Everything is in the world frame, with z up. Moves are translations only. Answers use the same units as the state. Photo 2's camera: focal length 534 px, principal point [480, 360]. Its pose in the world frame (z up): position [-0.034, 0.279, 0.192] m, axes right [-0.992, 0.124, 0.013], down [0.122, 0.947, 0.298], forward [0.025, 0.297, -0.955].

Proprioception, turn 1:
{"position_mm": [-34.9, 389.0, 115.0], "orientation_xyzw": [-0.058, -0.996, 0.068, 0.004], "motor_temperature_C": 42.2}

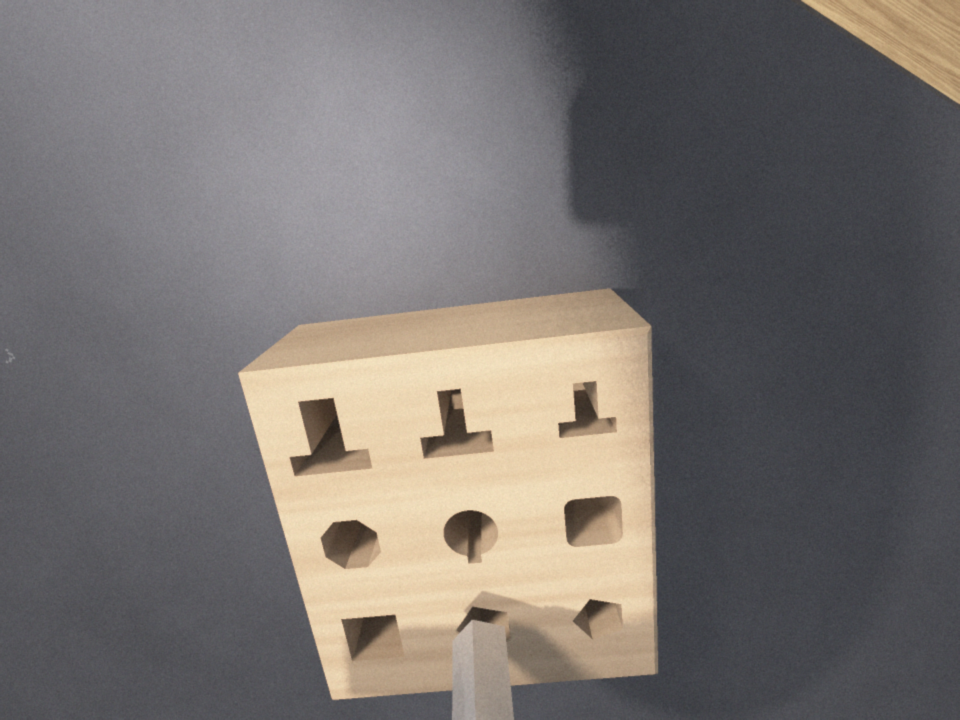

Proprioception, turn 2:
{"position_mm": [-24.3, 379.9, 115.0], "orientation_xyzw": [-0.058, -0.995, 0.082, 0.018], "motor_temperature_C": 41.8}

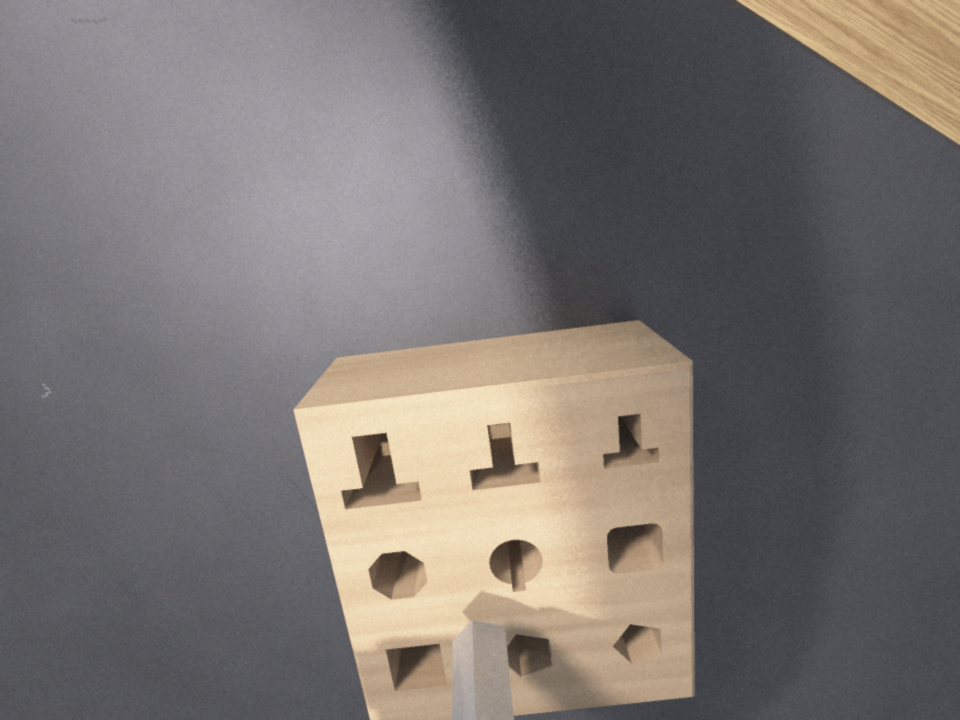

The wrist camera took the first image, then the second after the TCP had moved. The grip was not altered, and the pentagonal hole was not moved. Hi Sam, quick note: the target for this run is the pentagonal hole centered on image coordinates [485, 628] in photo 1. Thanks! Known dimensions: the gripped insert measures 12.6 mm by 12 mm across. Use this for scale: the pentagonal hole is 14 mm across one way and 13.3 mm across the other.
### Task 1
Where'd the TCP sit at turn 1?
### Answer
[-34.9, 389.0, 115.0]
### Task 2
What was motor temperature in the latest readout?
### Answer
41.8 C
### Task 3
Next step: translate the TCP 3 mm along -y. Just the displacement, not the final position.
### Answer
[0.0, -3.0, 0.0]
